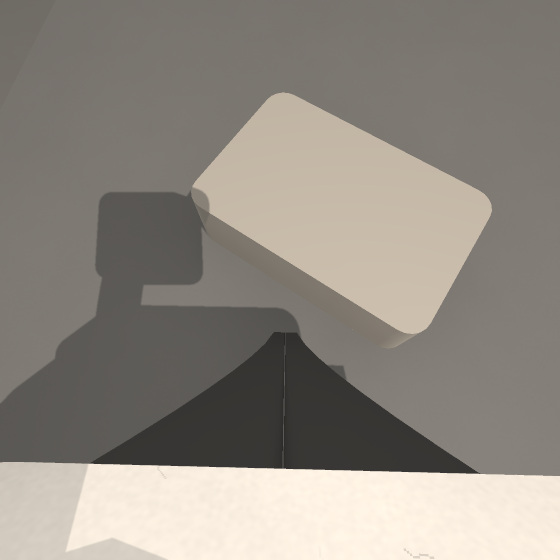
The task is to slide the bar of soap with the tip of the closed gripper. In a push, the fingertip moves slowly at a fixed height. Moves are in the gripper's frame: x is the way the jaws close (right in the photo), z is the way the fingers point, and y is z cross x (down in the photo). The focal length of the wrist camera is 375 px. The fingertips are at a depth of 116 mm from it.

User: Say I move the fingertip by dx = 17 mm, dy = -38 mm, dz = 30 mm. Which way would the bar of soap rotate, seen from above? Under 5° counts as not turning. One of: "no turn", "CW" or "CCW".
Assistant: no turn

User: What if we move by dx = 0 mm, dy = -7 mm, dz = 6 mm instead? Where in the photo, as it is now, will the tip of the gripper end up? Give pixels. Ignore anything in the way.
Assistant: (287, 309)

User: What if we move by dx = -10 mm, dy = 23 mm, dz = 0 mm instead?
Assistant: (252, 398)

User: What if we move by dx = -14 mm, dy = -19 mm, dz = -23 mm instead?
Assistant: (224, 308)

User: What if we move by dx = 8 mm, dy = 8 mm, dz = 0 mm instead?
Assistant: (311, 359)
